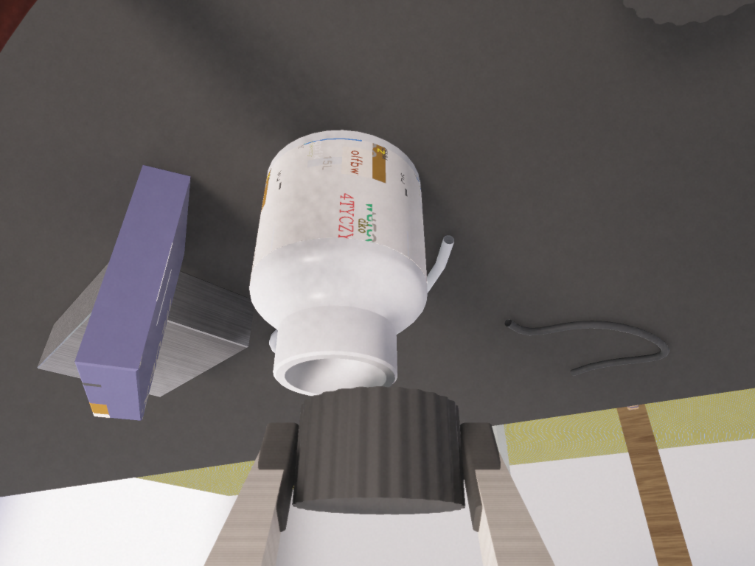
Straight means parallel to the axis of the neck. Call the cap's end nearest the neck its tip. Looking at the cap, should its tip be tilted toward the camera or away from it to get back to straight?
away

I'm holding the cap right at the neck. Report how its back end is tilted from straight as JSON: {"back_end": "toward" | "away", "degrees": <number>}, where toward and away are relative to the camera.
{"back_end": "away", "degrees": 2}

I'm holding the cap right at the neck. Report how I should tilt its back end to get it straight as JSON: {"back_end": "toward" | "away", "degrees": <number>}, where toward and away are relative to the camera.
{"back_end": "toward", "degrees": 2}

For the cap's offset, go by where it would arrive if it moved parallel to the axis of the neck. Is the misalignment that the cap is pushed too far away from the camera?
No

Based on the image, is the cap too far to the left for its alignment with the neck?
No

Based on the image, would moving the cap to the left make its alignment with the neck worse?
No
